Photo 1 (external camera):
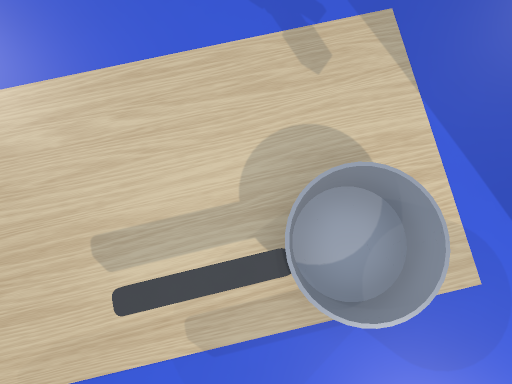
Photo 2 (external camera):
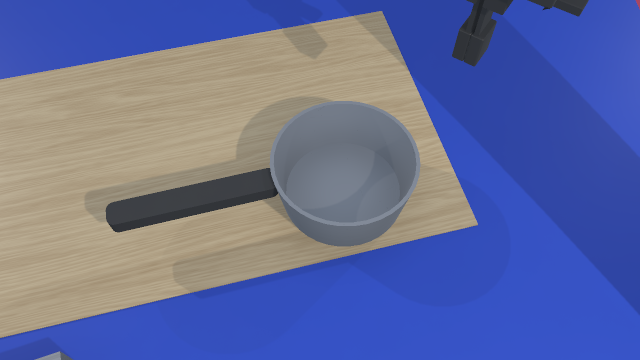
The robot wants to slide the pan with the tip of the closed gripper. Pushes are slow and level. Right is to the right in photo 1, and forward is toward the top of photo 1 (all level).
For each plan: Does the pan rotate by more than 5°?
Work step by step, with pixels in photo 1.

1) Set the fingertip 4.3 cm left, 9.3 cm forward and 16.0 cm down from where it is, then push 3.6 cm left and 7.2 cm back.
Center of mass: [343, 245]
Path: [389, 137] to [355, 211]
Looking along the push, its line passes 0.1 cm right of the center of mass.
That leaves almost no lever to turn it.
Answer: No.
